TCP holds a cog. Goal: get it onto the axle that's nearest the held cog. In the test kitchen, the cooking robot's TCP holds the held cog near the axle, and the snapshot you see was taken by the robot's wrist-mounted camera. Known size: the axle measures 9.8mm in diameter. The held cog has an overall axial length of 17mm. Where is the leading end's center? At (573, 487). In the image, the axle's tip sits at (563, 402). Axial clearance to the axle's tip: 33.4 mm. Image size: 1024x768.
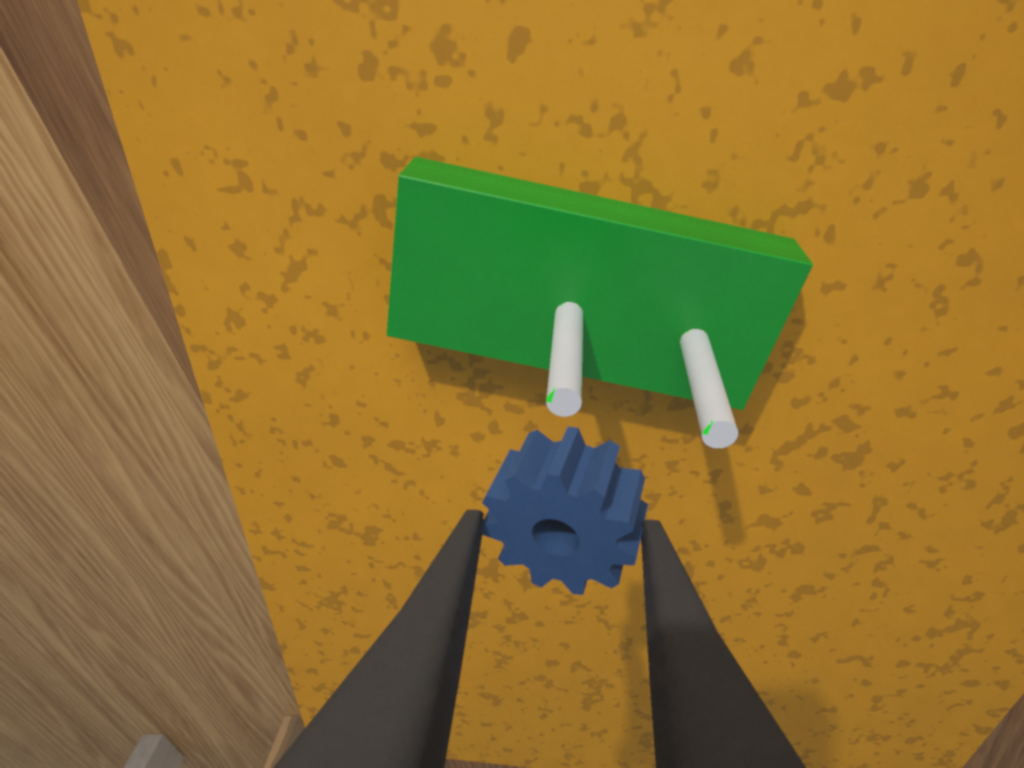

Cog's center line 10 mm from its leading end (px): (563, 516)
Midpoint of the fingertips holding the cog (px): (561, 522)
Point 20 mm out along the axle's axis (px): (561, 447)
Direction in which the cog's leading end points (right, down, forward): [0.30, -0.52, 0.80]
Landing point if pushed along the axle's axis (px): (576, 405)
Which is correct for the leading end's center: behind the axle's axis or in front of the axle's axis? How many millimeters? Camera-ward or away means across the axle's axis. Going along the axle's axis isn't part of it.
0.8 mm behind
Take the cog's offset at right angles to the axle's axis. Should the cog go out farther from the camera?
No
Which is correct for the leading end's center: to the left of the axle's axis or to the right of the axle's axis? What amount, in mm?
3.6 mm right
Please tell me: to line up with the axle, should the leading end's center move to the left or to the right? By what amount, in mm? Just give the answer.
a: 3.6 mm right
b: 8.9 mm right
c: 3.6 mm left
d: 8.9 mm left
c
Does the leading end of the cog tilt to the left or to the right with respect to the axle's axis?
Right
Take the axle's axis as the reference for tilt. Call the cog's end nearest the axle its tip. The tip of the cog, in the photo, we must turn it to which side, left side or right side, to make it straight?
left
